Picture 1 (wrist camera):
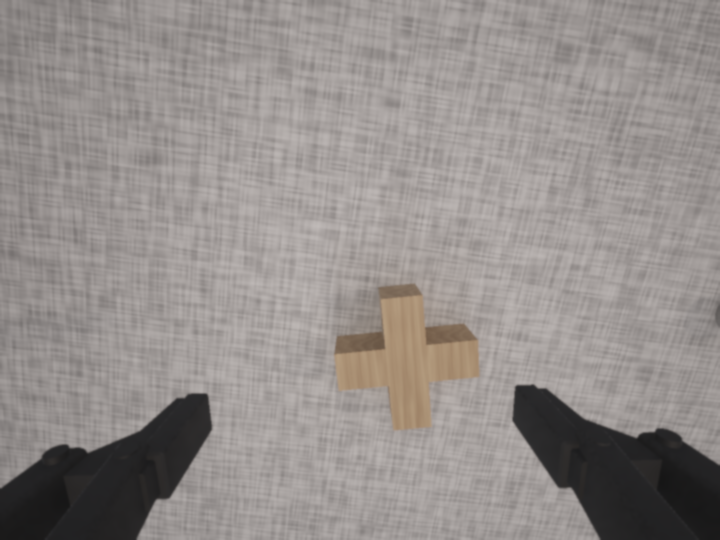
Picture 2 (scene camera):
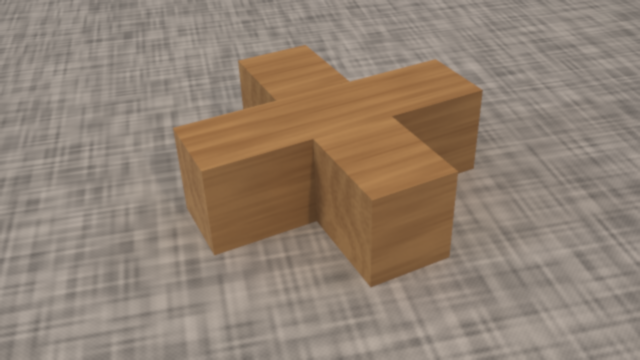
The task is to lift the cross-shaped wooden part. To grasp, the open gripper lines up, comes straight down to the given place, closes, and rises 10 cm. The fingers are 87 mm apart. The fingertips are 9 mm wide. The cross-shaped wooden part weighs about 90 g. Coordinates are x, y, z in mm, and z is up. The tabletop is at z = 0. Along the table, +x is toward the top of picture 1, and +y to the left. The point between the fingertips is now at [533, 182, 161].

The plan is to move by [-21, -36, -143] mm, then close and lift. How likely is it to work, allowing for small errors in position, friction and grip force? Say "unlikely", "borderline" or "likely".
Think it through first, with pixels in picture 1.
Open fingertips: [348, 313] and [471, 310]
Their height above the table: 18 mm
Way in: clear.
The fingers overlap it by 14 mm from their tips.
Width at the pads: 27 mm
Once gripped, the pads press on it head-on.
Weight: about 90 g
Center of mass: [404, 355], 35 mm horizontally from the middle of where it's gripped
The pads can hold that.
Answer: likely

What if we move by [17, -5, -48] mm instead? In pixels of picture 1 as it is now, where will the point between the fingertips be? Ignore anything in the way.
[372, 302]

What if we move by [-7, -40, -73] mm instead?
[440, 332]
